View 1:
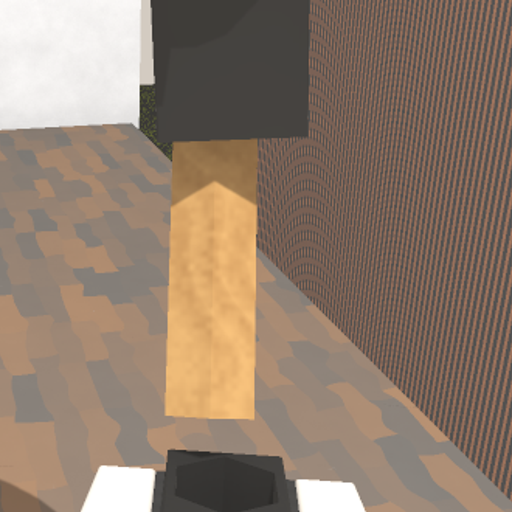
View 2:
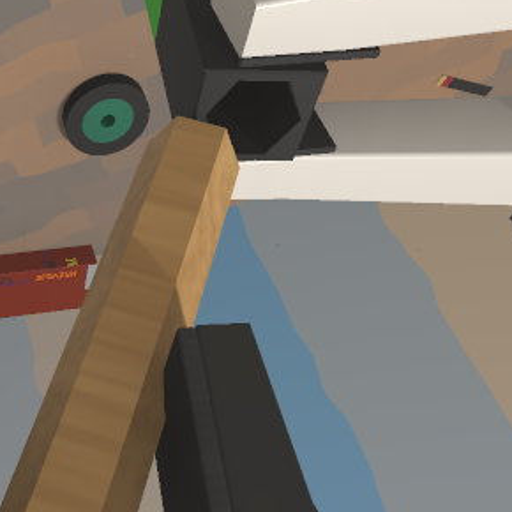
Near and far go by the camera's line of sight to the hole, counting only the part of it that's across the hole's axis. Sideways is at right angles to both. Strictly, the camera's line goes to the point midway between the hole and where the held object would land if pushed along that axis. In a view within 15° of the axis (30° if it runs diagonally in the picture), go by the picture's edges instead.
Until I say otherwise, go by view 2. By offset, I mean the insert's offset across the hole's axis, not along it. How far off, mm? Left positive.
10 mm
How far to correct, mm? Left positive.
-10 mm
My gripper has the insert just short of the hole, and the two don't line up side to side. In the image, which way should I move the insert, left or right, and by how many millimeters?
Right, 10 mm
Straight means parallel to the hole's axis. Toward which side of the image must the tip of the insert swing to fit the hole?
Left
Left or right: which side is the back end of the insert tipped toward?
Left
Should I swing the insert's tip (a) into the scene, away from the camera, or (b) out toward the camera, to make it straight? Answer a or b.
b
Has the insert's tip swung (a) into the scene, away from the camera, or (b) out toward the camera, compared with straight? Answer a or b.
a
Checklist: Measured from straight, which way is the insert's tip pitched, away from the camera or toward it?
The tip is pitched 9° away from the camera.
